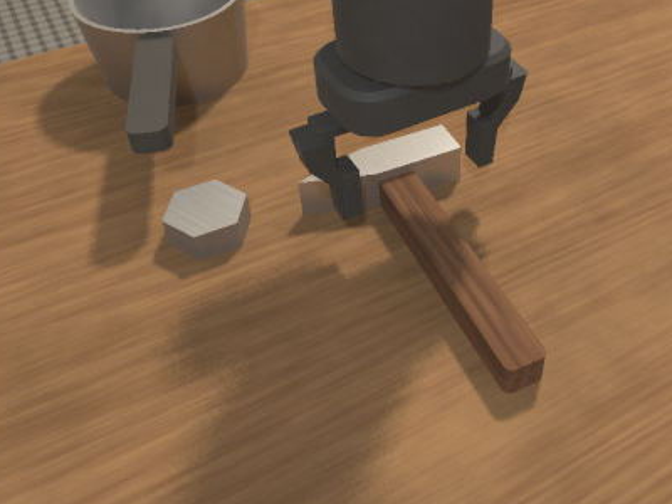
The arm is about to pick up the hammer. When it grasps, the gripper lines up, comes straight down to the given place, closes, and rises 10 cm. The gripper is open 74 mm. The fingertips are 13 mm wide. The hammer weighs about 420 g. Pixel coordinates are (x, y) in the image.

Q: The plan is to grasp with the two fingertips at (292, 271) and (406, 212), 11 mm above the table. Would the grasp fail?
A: Yes
